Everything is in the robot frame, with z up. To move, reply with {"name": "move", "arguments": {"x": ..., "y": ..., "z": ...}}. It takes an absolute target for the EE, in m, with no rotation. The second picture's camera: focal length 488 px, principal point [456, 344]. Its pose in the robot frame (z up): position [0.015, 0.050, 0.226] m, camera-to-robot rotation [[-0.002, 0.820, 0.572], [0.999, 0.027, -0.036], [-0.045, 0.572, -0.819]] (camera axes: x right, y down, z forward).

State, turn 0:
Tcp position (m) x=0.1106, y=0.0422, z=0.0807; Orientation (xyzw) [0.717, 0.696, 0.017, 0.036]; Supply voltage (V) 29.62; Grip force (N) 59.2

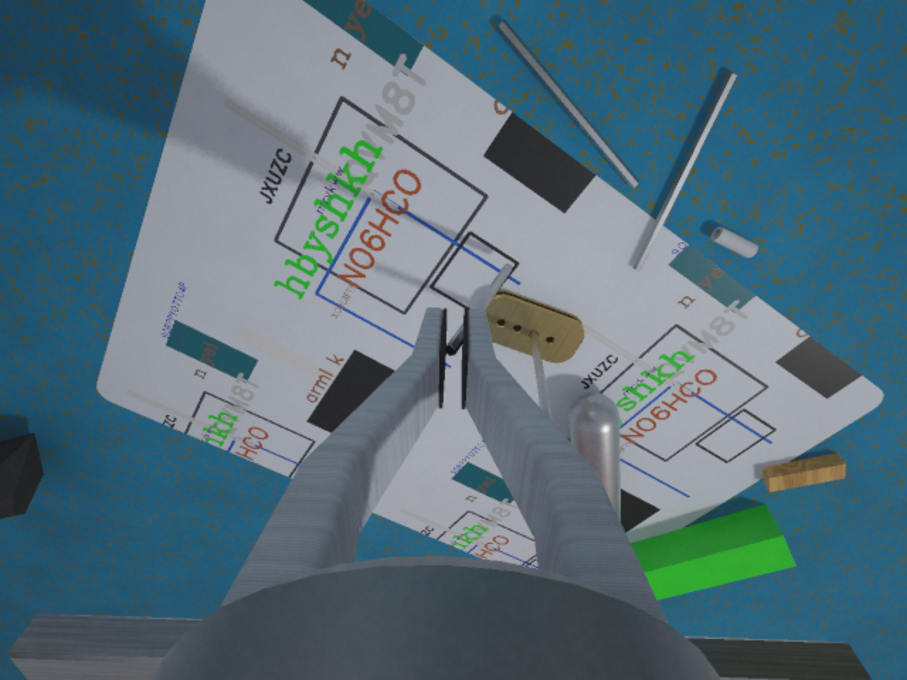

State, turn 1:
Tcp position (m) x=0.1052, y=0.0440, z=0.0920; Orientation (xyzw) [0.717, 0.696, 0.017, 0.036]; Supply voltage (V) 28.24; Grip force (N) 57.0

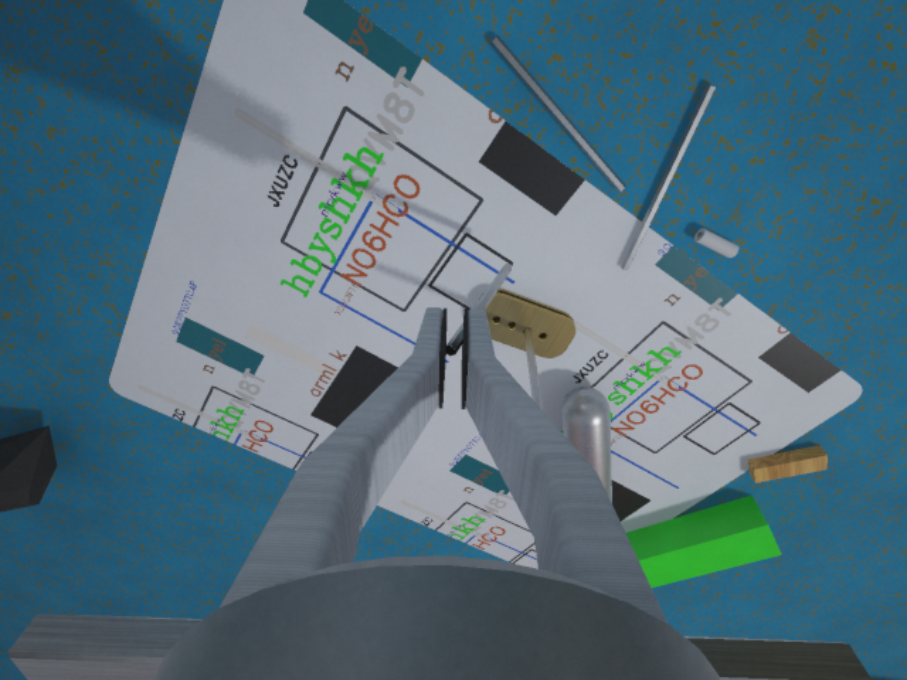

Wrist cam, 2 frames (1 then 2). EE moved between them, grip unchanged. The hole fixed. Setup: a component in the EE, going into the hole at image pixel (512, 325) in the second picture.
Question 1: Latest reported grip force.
57.0 N
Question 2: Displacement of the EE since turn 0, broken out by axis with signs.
x=-0.0054, y=0.0018, z=0.0113
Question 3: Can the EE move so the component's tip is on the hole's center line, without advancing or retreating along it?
{"name": "move", "arguments": {"x": 0.1458, "y": 0.0492, "z": 0.0920}}
